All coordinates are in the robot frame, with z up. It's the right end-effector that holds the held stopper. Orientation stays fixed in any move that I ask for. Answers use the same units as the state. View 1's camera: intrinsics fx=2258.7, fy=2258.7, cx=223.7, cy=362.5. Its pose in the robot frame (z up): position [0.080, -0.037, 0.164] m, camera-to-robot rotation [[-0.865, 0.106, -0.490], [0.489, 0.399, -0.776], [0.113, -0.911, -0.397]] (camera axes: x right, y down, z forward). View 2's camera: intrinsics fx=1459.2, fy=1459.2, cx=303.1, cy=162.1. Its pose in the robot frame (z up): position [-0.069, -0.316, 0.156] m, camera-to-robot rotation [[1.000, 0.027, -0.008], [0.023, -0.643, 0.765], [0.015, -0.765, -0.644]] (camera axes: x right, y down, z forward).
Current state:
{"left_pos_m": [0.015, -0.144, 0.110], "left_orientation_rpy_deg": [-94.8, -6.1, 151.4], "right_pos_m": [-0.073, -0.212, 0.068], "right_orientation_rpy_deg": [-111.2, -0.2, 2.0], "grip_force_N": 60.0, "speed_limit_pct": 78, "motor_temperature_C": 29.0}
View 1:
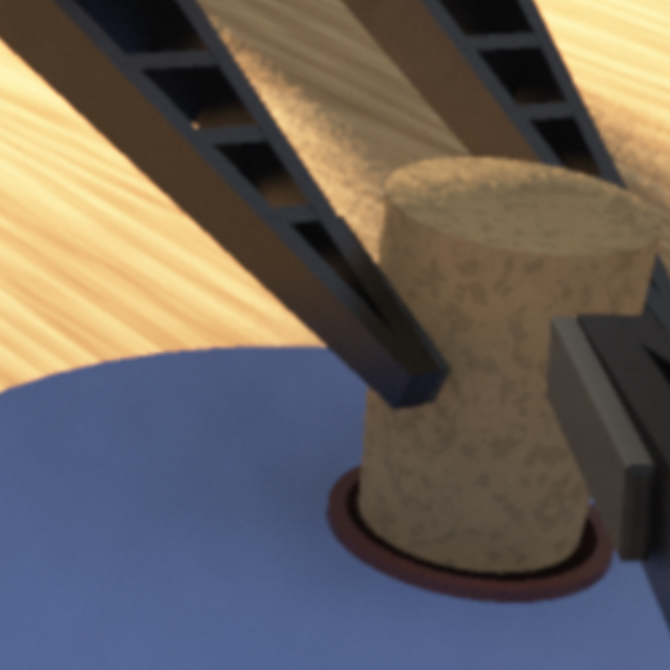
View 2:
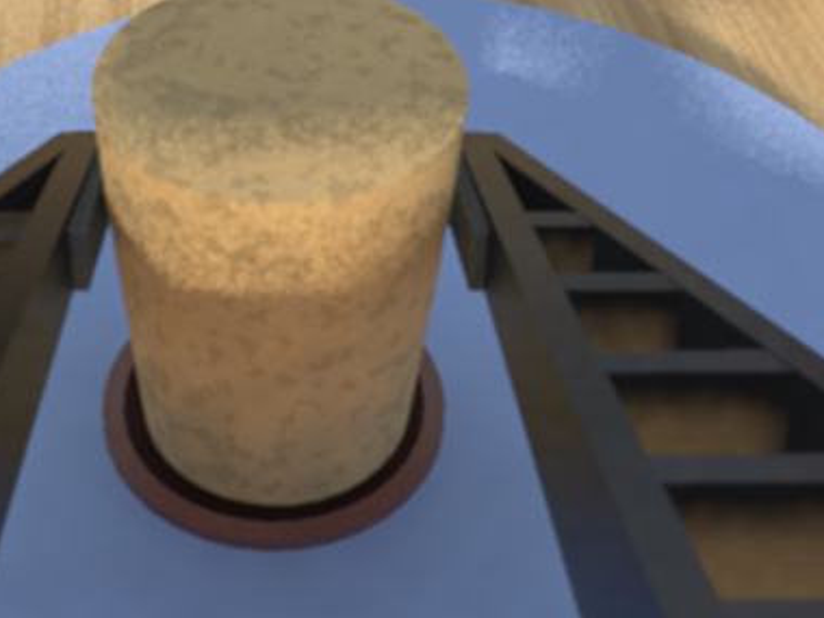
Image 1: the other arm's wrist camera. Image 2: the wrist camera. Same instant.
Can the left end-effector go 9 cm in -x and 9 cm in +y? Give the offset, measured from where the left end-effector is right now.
[-0.090, 0.090, 0.000]

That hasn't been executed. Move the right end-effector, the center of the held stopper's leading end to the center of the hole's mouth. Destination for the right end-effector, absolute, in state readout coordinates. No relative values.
[-0.073, -0.212, 0.068]
